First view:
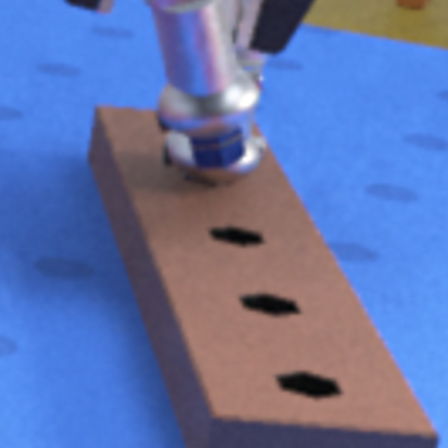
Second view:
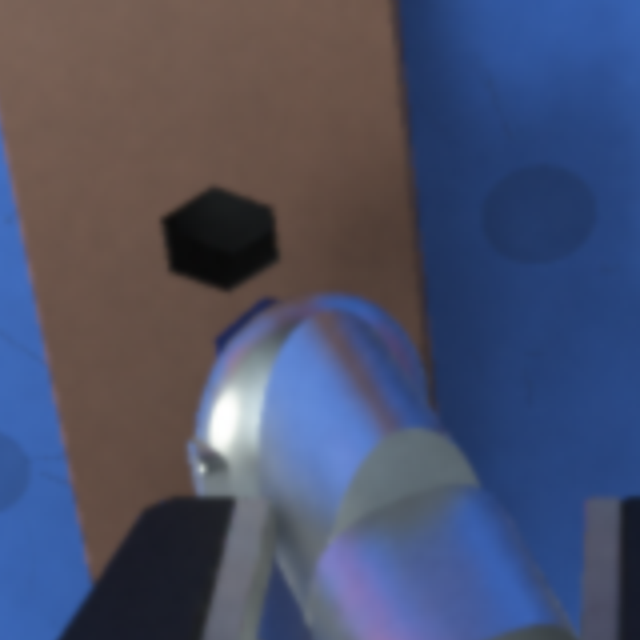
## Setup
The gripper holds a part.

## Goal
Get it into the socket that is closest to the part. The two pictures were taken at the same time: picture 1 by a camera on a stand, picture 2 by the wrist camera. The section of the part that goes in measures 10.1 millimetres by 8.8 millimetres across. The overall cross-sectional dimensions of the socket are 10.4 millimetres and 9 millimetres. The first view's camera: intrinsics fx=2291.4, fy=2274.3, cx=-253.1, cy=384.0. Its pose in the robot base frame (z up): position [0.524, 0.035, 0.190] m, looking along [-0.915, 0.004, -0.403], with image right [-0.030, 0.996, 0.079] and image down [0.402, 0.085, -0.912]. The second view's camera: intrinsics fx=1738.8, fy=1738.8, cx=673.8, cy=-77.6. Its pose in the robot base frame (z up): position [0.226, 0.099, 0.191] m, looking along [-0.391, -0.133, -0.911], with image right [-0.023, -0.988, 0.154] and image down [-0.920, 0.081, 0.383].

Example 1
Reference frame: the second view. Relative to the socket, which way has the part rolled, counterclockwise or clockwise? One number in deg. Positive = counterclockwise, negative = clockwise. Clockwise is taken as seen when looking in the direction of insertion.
-0.4

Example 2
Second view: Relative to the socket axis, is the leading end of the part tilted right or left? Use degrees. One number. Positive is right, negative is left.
-19.9

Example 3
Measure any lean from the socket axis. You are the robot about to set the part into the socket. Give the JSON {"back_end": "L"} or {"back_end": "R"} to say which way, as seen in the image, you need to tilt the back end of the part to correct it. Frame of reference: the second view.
{"back_end": "L"}

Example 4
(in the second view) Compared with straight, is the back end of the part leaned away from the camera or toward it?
Toward the camera

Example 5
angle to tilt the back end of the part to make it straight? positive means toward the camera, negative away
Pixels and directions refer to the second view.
-4.8°
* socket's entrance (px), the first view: (236, 236)
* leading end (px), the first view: (220, 159)
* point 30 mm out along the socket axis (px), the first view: (265, 72)
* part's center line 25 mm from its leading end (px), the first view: (191, 24)
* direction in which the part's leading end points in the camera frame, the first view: [0.27, 0.88, 0.38]
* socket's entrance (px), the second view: (221, 240)
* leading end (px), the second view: (270, 347)
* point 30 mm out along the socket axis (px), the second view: (185, 474)
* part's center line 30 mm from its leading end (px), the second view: (407, 585)
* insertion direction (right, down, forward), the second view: [-0.15, -0.38, 0.91]
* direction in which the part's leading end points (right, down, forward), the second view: [-0.49, -0.33, 0.81]
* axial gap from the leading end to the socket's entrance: 1.3 cm
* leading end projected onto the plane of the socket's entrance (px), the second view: (279, 255)
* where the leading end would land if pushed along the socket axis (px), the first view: (208, 229)

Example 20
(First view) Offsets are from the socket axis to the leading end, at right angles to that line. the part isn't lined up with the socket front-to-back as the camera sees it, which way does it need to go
forward, toward the camera

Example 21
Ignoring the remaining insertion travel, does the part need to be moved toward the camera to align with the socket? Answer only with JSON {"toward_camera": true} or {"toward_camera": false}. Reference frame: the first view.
{"toward_camera": true}
